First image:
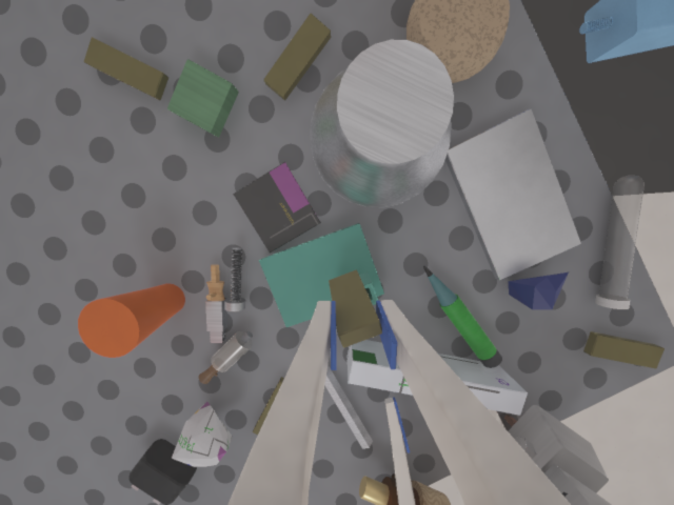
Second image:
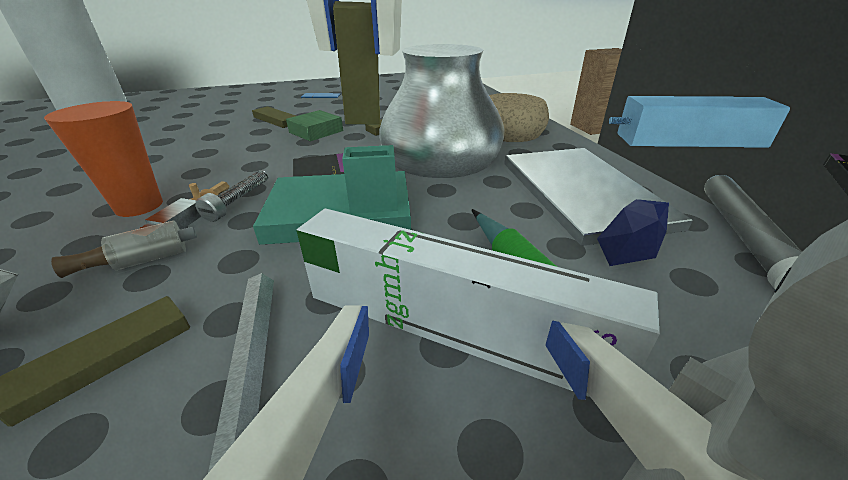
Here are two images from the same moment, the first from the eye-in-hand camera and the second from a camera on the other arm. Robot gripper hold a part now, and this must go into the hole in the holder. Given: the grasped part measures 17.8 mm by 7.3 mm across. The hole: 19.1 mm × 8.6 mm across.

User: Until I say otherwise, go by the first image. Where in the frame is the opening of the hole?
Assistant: (357,299)
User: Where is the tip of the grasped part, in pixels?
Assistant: (344,279)
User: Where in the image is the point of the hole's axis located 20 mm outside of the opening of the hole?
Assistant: (359,310)
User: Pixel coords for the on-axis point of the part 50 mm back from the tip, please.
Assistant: (359,329)
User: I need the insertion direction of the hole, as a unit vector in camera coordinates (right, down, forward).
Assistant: [0.02, -0.14, 0.99]
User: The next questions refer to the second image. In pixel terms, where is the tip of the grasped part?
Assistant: (362,121)
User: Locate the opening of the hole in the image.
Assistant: (368,151)
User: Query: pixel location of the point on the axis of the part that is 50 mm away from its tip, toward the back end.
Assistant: (355,14)
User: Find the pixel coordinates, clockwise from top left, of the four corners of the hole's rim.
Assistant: (349,148), (387,147), (388,153), (348,155)
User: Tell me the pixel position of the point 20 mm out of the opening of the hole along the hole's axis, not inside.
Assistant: (364,110)
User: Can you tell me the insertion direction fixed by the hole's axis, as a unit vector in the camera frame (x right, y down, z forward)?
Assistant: [0.01, 0.82, 0.57]
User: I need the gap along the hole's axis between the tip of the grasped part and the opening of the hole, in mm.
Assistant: 9.7 mm
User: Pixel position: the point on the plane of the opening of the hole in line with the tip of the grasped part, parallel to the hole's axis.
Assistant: (364,139)
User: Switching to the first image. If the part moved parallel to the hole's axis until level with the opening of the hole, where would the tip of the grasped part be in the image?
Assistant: (344,276)
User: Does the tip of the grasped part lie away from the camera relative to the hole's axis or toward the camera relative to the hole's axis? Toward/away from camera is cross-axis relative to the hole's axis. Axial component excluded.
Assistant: Toward
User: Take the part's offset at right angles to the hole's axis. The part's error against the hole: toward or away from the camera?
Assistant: Toward
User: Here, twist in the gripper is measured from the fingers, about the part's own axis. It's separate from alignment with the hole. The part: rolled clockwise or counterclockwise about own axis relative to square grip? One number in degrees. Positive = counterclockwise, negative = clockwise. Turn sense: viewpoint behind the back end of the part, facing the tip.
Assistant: 20
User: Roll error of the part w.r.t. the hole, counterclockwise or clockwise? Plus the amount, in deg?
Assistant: 0 deg
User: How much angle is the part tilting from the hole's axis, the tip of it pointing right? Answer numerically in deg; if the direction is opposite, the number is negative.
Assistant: -6
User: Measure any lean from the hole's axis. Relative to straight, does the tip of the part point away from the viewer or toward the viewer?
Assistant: toward
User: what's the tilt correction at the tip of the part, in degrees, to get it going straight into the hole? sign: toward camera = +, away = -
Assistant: -11°
